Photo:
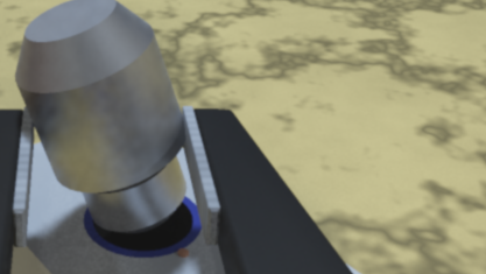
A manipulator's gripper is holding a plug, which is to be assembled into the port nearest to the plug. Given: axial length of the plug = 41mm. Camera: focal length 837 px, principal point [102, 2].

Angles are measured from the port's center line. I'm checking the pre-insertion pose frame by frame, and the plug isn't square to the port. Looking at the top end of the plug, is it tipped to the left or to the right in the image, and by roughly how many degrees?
To the left, about 17°
